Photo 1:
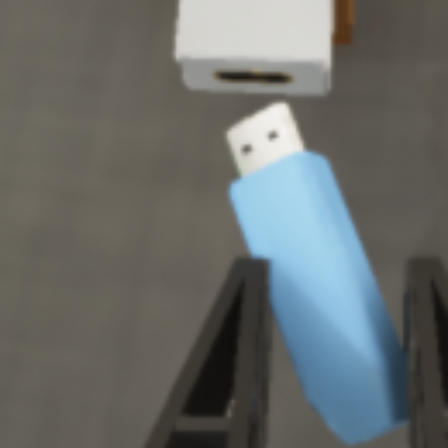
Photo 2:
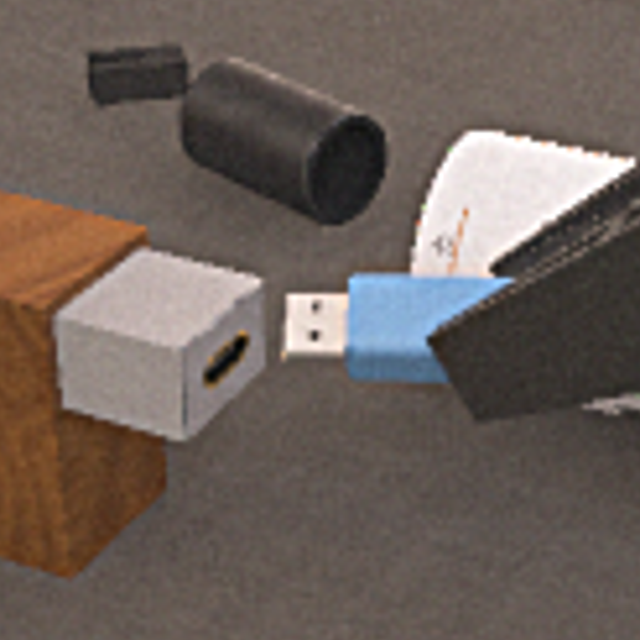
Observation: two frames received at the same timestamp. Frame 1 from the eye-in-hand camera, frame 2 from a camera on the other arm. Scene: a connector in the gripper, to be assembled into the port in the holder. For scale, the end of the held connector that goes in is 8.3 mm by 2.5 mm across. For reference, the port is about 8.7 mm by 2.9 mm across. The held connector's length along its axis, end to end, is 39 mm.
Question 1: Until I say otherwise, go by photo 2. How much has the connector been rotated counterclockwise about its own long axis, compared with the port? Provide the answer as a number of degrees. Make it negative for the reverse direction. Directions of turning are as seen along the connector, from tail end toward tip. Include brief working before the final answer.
Across its tip, its midline runs from (283, 358) to (288, 295)
Matched to the port, that would run from (281, 345) to (289, 307)
So it's rolled about 27° counterclockwise
=> 27
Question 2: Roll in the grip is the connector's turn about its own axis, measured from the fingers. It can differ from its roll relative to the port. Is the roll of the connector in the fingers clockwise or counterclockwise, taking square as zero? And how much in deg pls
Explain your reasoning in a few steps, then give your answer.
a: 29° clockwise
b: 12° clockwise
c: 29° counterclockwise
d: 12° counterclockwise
Across its tip, its midline runs from (283, 358) to (288, 295)
Square in the fingers, that would run from (281, 344) to (289, 308)
So it's rolled about 29° counterclockwise
=> c
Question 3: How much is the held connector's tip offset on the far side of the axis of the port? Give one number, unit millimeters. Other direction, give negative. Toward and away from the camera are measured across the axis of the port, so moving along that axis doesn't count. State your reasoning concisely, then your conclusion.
Photo 2: tip at (285, 326), port at (226, 359)
Photo 1: tip at (255, 118), port at (253, 77)
Let g be the gap along the axis, d the offset away from photo 2's camera, and s the offset downward in photo 2
s ≈ -5.2 mm
In photo 2 it looks 5.3 mm out along the axis: 0.89 g + 0.46 d + 0.01 s = 5.3
In photo 1 it looks 0.6 mm across the axis (right is positive): 0.88 d - 0.48 s = 0.6
Solving: g = 7.1 mm, d = -2.2 mm
=> -2.2
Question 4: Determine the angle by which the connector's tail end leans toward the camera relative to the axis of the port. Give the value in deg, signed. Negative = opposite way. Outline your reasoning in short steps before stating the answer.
If it were straight, the connector would be seen about 64° from end-on
It's seen about 83° from end-on
Its tail end leans 83 - 64 = 19° away from the camera, so its tip points toward the camera
=> -19
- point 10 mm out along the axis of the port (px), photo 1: (247, 155)
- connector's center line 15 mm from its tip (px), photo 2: (422, 328)
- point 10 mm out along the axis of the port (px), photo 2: (304, 380)
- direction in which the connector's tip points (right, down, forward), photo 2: [-1.00, -0.02, 0.02]
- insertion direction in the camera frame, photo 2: [-0.91, -0.24, 0.34]
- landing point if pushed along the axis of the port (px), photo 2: (229, 311)
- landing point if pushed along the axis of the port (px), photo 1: (260, 60)
